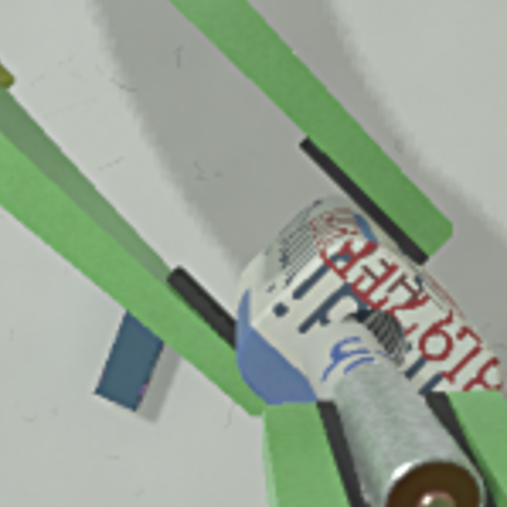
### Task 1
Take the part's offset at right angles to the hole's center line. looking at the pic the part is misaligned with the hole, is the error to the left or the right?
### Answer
to the left

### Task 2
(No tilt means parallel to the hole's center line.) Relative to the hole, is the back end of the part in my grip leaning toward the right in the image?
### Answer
Yes

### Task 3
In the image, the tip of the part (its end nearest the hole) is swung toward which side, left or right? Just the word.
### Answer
left

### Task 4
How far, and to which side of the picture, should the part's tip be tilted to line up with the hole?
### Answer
6° to the right
